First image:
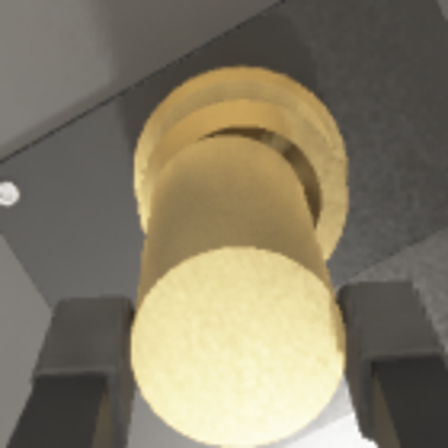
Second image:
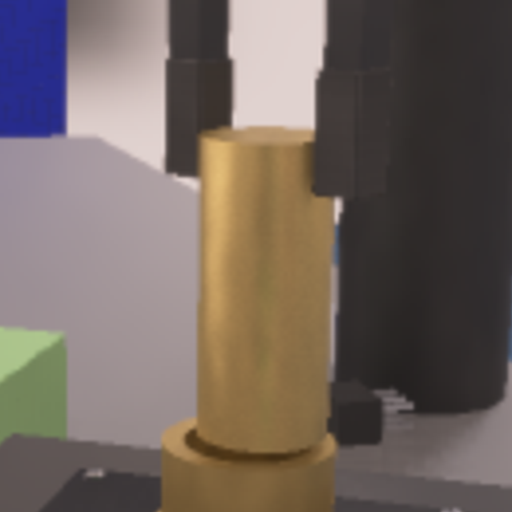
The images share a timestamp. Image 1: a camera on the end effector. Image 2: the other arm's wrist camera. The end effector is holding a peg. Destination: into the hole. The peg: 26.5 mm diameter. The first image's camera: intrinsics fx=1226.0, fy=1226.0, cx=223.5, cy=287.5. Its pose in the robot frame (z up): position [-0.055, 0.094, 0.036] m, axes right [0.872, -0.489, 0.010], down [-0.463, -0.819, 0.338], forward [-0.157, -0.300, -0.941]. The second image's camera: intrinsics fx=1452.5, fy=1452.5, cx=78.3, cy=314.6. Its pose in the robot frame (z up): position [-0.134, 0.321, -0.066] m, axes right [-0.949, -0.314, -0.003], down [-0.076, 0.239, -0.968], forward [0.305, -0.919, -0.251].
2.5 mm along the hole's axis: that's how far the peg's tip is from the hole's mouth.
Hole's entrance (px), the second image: (248, 440)
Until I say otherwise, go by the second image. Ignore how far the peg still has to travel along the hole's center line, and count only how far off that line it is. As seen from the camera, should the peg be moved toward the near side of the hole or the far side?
far
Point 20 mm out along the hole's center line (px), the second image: (250, 346)
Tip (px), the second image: (261, 431)
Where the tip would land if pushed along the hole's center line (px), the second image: (261, 442)
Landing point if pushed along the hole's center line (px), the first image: (227, 208)
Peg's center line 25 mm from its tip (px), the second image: (264, 312)
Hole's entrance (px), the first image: (243, 203)
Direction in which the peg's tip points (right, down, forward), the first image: [-0.02, -0.34, 0.94]
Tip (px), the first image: (227, 212)
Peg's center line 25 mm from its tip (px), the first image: (231, 258)
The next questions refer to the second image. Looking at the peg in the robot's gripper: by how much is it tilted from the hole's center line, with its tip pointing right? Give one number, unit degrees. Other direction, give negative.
0
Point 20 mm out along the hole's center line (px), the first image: (246, 238)
